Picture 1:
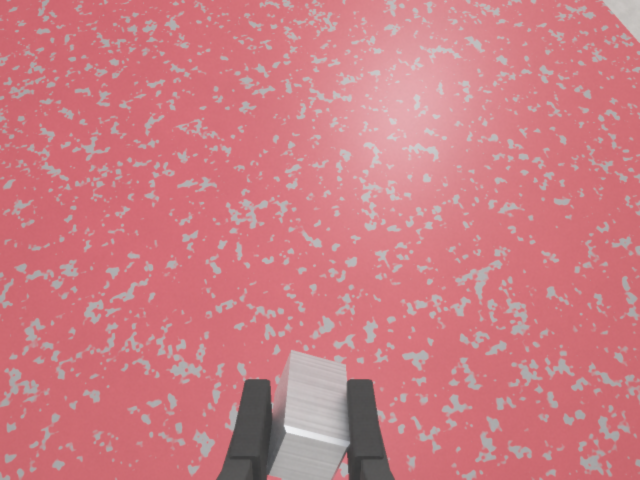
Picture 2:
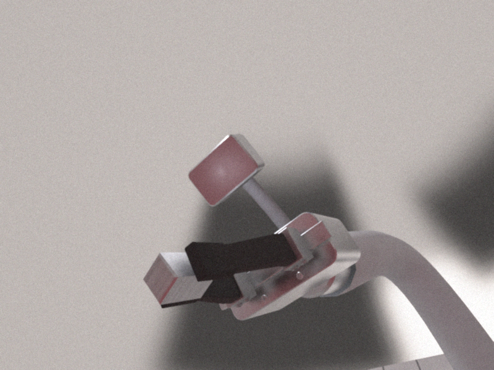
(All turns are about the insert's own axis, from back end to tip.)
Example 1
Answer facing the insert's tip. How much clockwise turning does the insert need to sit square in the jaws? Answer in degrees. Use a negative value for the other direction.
19

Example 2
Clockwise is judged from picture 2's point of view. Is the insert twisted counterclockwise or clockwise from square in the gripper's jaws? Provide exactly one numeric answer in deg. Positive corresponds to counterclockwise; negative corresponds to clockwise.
19

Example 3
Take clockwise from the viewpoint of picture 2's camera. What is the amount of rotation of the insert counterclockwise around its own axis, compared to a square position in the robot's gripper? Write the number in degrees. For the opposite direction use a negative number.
19

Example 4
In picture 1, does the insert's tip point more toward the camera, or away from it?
away

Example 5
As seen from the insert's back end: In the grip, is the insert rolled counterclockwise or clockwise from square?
clockwise
